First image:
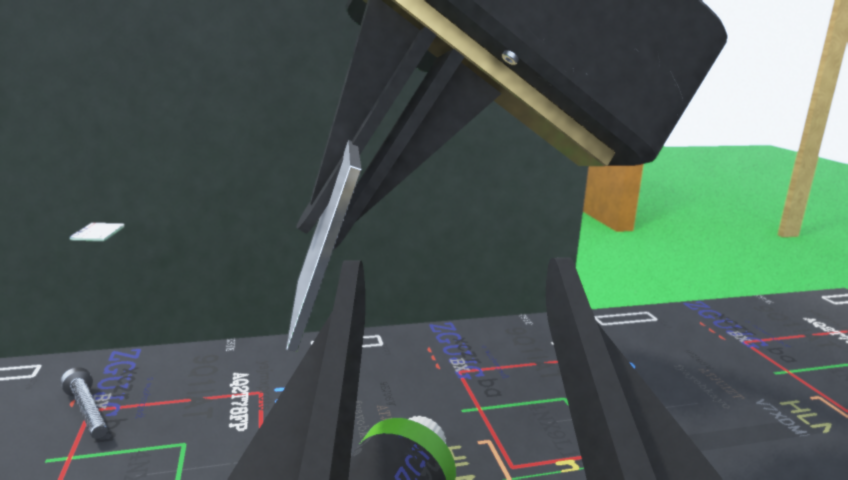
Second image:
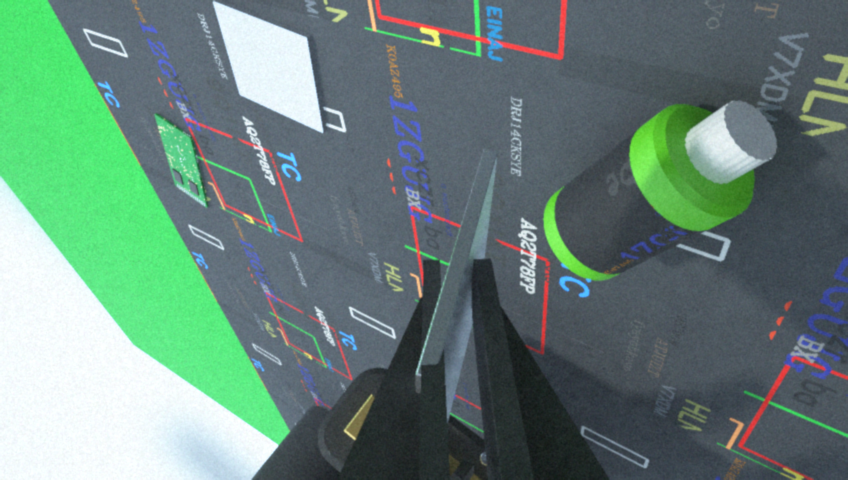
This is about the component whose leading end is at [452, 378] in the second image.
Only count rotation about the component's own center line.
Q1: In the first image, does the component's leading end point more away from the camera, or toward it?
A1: toward

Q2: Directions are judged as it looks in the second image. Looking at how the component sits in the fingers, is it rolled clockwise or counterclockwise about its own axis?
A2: clockwise

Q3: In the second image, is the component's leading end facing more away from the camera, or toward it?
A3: away

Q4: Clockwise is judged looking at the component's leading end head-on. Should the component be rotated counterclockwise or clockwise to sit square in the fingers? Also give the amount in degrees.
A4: 15° clockwise

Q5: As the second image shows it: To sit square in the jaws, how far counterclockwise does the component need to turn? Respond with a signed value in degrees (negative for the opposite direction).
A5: +15
